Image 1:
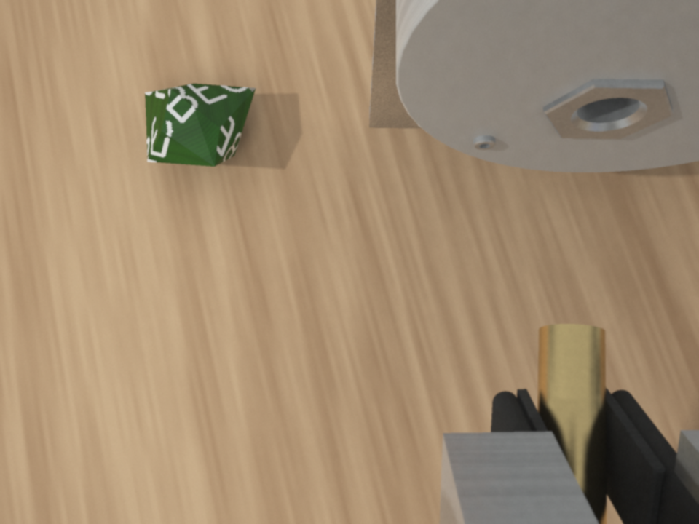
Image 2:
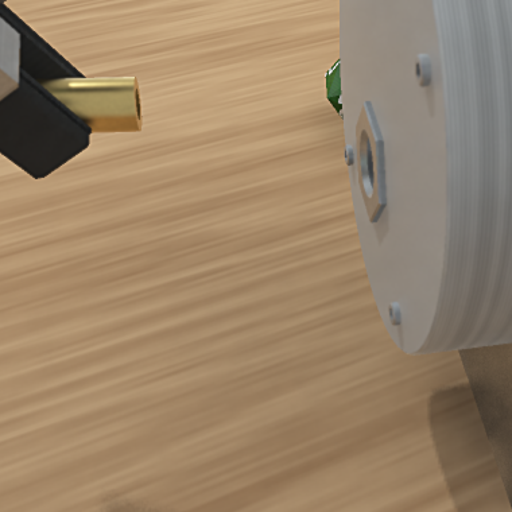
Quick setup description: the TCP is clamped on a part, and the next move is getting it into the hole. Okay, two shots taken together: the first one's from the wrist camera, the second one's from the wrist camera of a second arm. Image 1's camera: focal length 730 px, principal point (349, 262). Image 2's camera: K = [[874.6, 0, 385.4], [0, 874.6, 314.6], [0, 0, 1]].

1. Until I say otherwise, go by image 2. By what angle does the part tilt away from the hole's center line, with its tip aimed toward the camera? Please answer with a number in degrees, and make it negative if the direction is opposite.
3
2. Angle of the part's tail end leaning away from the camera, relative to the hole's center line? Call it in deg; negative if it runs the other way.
3
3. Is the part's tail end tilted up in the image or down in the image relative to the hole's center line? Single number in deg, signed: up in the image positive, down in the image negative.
3
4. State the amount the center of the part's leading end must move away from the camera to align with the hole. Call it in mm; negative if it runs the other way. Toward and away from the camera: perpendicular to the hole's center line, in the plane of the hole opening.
-4.3
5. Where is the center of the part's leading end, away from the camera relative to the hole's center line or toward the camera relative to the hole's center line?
Away
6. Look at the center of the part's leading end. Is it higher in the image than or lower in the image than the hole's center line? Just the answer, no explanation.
Higher
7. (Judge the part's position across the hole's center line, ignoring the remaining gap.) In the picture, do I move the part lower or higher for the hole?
Move it lower in the picture.
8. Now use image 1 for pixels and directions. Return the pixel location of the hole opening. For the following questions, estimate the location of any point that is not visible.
(608, 115)
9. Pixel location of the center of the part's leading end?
(571, 330)
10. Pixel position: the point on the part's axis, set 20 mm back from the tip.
(571, 458)
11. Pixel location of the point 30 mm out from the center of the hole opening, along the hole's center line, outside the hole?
(622, 267)
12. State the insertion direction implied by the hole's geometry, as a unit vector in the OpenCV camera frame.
[0.02, -0.96, 0.27]
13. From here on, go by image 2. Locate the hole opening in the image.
(366, 163)
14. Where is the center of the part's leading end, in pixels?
(138, 104)
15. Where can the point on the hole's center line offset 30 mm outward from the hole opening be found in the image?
(216, 176)
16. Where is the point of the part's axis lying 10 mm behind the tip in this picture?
(84, 105)
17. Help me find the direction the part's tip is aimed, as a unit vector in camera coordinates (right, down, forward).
[0.99, -0.06, 0.14]
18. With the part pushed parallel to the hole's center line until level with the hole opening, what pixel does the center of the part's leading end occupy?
(356, 89)
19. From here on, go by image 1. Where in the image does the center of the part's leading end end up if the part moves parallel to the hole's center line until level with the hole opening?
(555, 90)
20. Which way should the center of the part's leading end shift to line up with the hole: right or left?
Right
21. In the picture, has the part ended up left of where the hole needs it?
Yes
